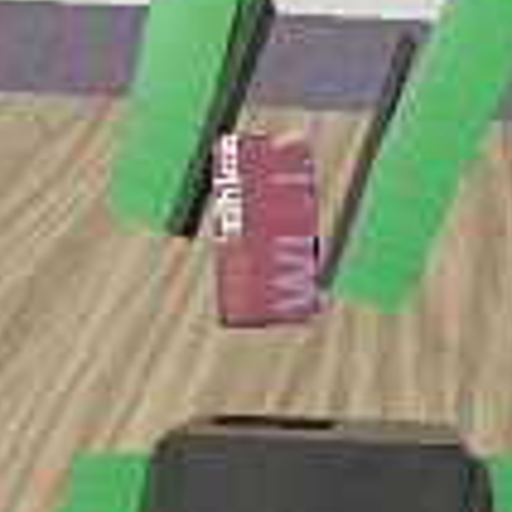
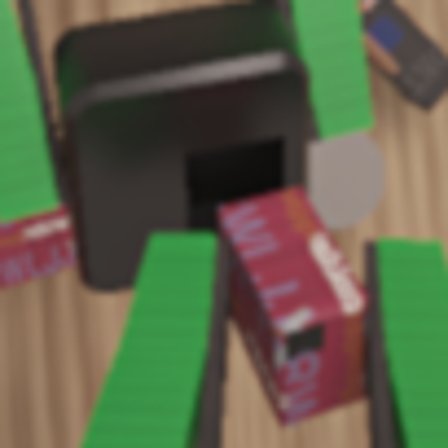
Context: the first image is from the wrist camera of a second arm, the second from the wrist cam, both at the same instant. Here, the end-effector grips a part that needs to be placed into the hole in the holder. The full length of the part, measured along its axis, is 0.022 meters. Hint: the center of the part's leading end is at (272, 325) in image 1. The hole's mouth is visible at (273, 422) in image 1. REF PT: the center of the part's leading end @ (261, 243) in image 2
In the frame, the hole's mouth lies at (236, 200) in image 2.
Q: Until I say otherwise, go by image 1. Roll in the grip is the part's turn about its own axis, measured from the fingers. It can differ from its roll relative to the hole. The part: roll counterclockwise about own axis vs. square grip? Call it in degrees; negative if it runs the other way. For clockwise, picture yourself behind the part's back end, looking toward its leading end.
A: 1
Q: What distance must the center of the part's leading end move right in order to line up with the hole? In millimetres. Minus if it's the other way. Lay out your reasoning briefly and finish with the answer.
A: Leading end at (272, 325), hole at (273, 422)
Gap along the axis ≈ 11.1 mm
Pushed straight in, it lands at (267, 423)
Its miss has a component of 5.5 px left
Scale that way ≈ 8.53 px/mm
Offset = 5.5 / 8.53 = 0.6 mm
Answer: 0.6
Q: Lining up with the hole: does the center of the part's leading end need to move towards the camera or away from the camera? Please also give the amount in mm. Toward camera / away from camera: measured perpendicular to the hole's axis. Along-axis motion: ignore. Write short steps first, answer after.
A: Image 1: leading end at (272, 325), hole at (273, 422)
Image 2: leading end at (261, 243), hole at (236, 200)
Let g be the gap along the axis, d the offset away from image 1's camera, and s the offset to the right in image 1
s ≈ -0.6 mm
In image 1 it looks 10.9 mm out along the axis: 1.0 g + 0.07 d = 10.9
In image 2 it looks 6.3 mm out along the axis: 0.69 g + 0.71 d - 0.13 s = 6.3
Solving: g = 11.0 mm, d = -2.0 mm
Answer: 2.0 mm away
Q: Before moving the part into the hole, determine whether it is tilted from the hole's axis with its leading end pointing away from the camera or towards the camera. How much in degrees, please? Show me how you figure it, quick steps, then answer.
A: If it were straight, the part would be seen about 90° from end-on
It's seen about 89° from end-on
Its back end leans 90 - 89 = 1° towards the camera, so its leading end points away from the camera
Answer: 1° away
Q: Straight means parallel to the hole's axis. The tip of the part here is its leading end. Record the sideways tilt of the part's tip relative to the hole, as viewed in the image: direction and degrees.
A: Right, 5°
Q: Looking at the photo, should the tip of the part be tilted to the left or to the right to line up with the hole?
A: To the left.
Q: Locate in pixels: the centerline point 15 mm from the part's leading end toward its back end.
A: (267, 197)
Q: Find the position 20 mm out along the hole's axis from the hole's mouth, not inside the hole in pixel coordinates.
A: (280, 250)
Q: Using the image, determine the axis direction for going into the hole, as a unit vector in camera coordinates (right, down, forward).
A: [-0.04, 0.97, -0.24]
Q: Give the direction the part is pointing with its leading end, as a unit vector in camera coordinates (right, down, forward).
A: [0.04, 0.98, -0.21]
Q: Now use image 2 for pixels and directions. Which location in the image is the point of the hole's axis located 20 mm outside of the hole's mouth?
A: (276, 306)
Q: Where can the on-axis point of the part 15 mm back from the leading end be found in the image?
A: (303, 325)
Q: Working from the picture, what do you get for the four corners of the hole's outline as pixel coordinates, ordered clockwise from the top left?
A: (184, 154), (285, 135), (286, 242), (188, 263)
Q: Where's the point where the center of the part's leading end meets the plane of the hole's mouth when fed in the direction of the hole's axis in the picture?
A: (239, 187)
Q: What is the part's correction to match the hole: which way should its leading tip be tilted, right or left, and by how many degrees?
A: Right, 5 degrees
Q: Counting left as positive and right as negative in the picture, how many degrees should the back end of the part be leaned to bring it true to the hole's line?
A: 5°
